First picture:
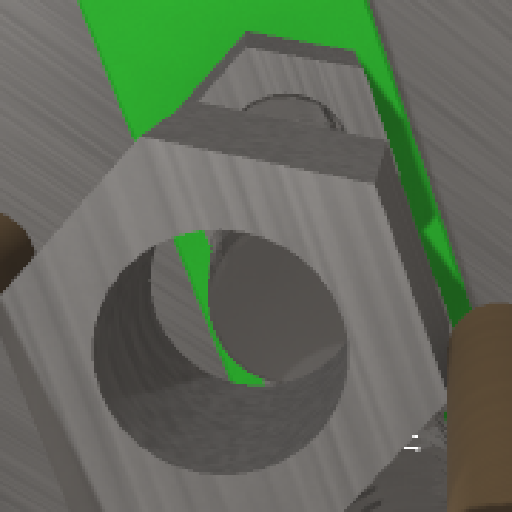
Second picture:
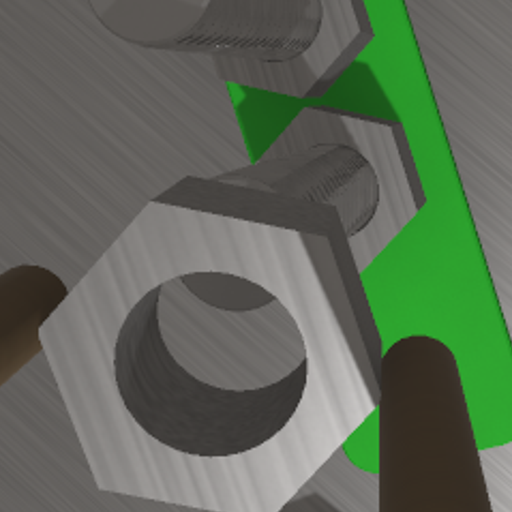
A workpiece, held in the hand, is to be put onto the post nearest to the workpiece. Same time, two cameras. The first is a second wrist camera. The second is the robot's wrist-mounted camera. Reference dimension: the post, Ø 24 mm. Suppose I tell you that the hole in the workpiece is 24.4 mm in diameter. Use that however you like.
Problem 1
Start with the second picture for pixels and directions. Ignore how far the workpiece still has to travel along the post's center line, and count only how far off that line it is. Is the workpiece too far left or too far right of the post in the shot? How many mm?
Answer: Right, 5.4 mm
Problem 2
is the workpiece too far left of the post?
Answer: no
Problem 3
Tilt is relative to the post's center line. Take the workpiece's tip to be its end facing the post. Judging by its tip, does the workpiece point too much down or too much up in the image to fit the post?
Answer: up
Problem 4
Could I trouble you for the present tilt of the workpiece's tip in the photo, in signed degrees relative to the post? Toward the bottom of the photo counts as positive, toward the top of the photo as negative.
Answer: -3°
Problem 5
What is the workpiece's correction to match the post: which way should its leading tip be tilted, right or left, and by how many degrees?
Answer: Right, 10 degrees
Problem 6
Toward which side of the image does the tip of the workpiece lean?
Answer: Left
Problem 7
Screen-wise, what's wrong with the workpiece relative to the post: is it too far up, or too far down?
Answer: It's too far down on the screen.
